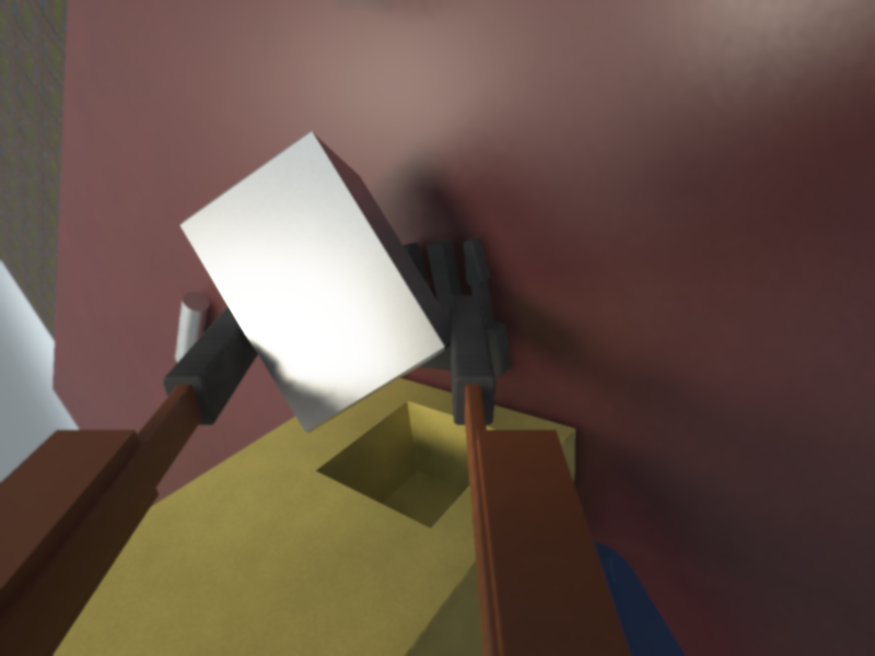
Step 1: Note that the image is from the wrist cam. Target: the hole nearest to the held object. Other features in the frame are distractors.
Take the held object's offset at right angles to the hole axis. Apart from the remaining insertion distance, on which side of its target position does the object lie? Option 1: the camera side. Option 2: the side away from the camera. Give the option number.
1
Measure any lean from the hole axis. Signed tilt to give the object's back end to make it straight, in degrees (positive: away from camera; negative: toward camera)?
-27°
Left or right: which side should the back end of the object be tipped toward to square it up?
Right
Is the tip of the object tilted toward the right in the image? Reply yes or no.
yes
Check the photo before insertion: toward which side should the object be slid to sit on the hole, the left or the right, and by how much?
The right, 3.6 mm
